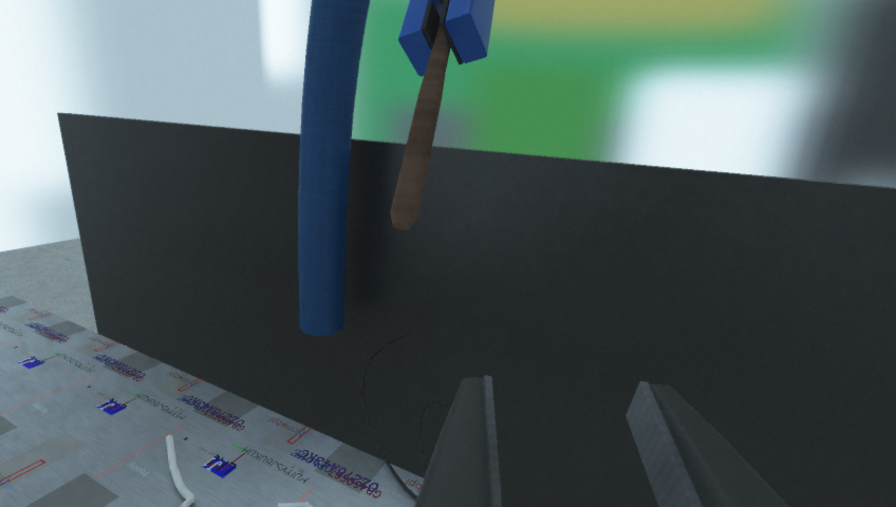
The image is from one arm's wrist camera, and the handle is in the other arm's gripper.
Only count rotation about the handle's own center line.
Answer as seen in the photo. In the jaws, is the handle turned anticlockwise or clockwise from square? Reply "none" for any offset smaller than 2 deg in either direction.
Clockwise

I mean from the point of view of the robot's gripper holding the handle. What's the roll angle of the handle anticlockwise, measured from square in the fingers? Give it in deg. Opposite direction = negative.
22

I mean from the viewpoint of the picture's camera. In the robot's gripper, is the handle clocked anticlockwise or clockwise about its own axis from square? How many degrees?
Clockwise, 22 deg

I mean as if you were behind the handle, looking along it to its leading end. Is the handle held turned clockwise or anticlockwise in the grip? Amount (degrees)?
Anticlockwise, 22 deg
